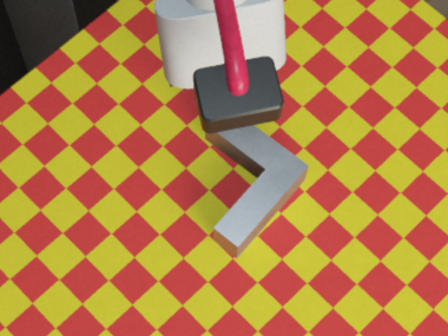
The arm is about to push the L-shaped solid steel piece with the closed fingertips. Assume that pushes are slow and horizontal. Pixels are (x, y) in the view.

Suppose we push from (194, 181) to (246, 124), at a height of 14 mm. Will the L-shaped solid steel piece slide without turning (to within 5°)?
No.
